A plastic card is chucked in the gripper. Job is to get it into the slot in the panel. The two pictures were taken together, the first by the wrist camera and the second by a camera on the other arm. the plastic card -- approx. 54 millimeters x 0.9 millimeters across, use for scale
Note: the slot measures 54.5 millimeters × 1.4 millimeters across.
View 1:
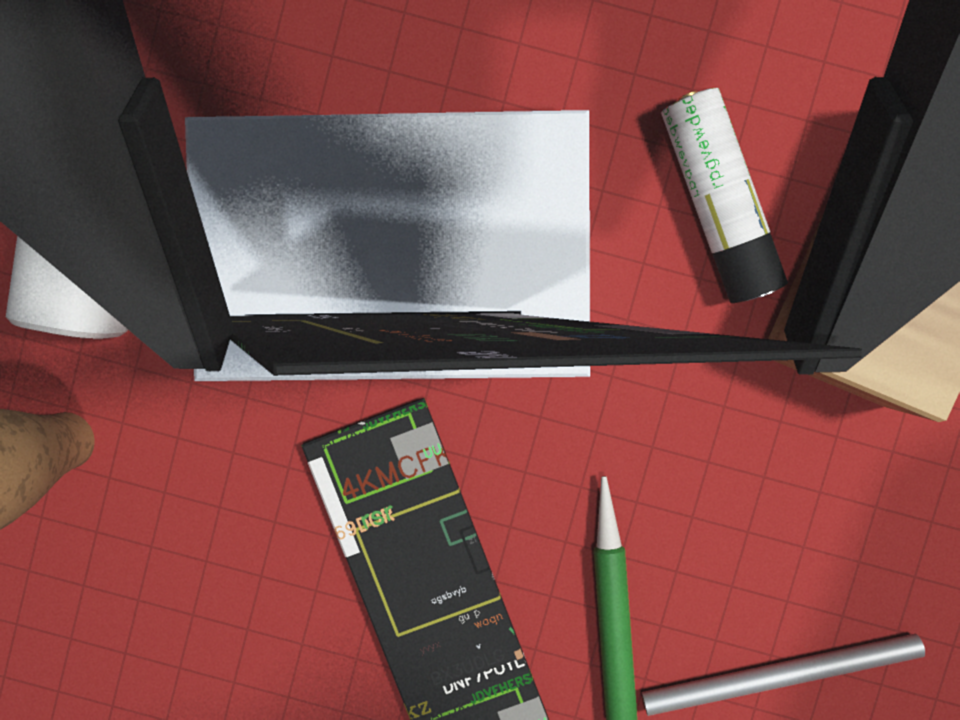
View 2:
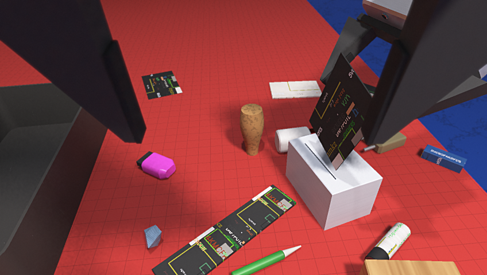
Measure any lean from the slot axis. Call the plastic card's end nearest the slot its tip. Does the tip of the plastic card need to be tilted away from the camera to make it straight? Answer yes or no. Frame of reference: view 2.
no
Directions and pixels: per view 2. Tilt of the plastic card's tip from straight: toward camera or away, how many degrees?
Away, 18°
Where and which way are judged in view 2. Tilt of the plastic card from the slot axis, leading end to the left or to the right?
Left
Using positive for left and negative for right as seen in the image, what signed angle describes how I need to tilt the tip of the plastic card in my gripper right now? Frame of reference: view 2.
-12°
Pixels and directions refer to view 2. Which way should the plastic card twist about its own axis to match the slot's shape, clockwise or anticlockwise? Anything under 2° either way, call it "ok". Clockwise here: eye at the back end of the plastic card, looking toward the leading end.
ok
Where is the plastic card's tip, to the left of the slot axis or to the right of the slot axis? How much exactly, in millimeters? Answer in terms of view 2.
Right, 0.1 mm
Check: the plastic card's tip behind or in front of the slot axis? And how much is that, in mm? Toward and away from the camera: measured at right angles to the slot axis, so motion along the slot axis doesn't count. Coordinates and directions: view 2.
Behind, 0.1 mm
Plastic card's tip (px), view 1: (368, 317)
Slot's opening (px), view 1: (382, 315)
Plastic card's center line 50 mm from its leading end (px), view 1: (463, 334)
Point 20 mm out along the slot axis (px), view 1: (367, 317)
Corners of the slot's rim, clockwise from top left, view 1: (249, 314), (516, 310), (516, 317), (249, 321)
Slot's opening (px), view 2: (319, 160)
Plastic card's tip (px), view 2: (322, 144)
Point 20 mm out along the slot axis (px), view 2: (322, 143)
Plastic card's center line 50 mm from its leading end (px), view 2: (341, 112)
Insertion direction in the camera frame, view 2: [0.03, 0.78, 0.62]
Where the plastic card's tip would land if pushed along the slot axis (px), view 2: (319, 160)
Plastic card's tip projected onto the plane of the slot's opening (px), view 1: (382, 315)
